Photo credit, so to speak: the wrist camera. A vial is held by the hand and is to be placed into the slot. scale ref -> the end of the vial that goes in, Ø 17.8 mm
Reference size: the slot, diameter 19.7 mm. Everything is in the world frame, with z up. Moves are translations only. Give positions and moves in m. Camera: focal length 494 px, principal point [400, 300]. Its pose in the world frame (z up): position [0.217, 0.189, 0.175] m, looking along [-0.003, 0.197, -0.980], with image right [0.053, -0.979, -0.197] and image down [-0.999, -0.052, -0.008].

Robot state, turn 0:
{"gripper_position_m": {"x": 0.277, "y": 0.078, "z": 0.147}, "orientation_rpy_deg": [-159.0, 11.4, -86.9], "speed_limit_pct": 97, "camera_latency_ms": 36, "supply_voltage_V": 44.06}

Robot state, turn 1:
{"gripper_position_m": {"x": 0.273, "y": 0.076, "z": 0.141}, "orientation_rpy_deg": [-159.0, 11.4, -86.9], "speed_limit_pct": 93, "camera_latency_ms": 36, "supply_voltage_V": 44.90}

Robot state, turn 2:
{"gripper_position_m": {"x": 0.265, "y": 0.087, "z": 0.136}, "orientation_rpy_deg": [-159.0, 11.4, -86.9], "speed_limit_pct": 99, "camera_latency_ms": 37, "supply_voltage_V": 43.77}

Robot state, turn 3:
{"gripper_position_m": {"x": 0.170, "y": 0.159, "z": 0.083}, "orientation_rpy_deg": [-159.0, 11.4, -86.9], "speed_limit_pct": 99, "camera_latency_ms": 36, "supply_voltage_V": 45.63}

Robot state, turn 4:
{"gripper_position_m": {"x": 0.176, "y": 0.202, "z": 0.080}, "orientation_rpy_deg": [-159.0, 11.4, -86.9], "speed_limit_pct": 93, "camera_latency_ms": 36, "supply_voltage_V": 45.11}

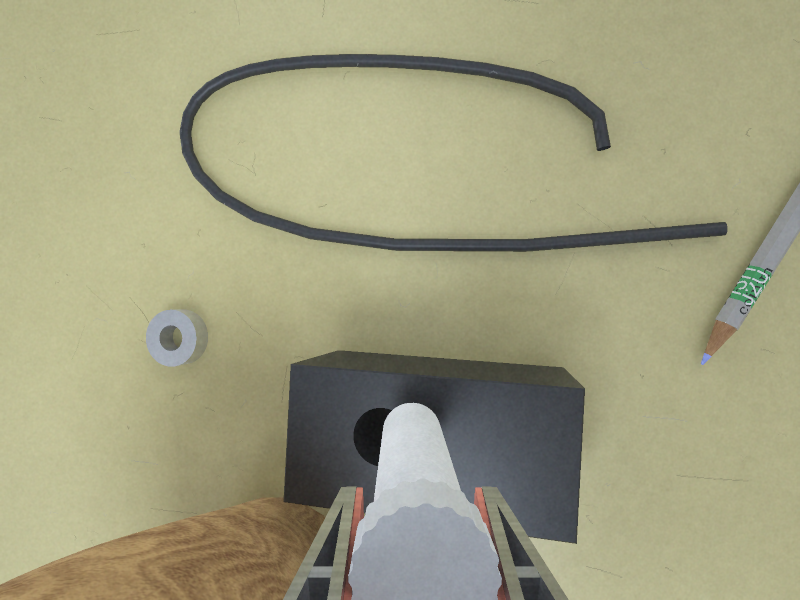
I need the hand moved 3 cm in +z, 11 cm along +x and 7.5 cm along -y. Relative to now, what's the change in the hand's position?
{"x": 0.110, "y": -0.075, "z": 0.030}

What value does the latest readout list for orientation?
[-159.0, 11.4, -86.9]

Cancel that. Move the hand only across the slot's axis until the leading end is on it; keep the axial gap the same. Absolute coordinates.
{"x": 0.170, "y": 0.214, "z": 0.080}
